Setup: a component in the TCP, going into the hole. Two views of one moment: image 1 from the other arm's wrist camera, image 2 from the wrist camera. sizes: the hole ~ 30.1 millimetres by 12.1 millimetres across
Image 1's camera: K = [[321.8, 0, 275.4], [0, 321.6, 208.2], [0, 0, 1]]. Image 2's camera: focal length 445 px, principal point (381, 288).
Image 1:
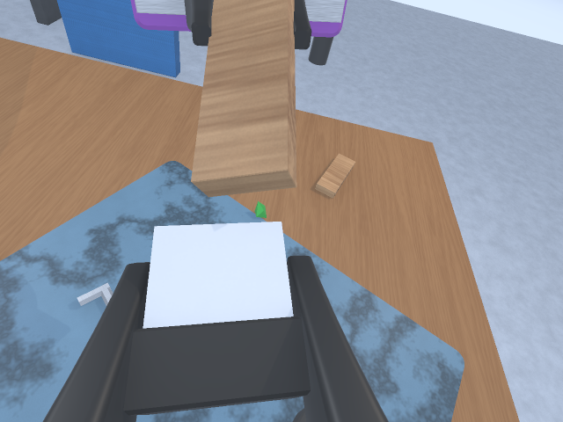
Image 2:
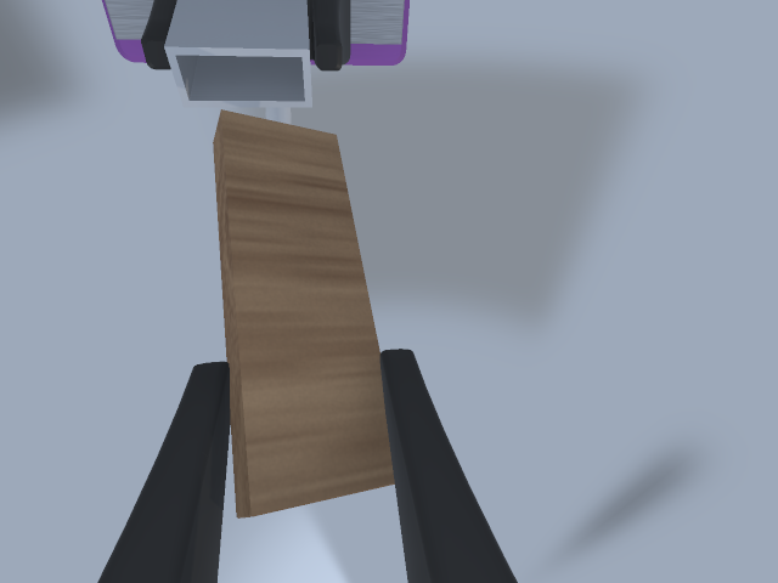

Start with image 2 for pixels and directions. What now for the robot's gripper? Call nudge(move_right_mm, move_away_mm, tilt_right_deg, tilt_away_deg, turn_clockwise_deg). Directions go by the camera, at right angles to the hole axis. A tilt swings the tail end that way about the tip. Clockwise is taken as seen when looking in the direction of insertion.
nudge(-8.7, -6.5, -7, -9, -22)

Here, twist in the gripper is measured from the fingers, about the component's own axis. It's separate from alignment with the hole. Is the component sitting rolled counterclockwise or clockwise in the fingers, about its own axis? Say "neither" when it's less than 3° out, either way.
Clockwise

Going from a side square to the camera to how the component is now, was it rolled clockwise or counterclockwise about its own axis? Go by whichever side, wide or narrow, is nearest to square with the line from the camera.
Clockwise
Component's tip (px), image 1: (244, 185)
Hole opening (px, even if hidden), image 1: (220, 237)
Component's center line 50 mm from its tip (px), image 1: (251, 58)
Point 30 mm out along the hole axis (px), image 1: (220, 158)
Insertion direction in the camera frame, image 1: [0.10, 0.85, -0.52]
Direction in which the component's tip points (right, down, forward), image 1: [-0.01, 0.93, -0.38]
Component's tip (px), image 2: (276, 137)
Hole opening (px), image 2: (244, 79)
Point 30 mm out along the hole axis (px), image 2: (237, 157)
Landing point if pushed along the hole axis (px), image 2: (276, 107)
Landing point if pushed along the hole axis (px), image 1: (246, 222)
